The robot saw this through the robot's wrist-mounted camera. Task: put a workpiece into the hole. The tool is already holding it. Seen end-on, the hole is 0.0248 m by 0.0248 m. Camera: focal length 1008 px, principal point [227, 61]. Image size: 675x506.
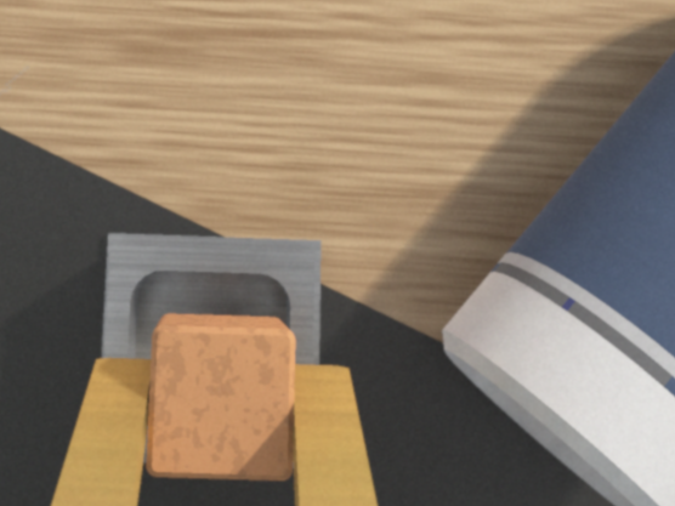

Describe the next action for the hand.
It's lined up and straight, so slide it straight in.
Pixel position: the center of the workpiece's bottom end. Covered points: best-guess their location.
[219, 378]
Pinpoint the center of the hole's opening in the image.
[208, 354]
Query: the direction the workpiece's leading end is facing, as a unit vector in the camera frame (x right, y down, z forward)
[-0.02, 0.18, 0.98]
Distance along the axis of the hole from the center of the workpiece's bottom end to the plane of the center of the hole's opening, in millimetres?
Unclear from nearly end-on: probably 6 to 23 mm. A side view would settle it.
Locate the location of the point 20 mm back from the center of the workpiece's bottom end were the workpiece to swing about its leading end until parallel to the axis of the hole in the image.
[216, 399]
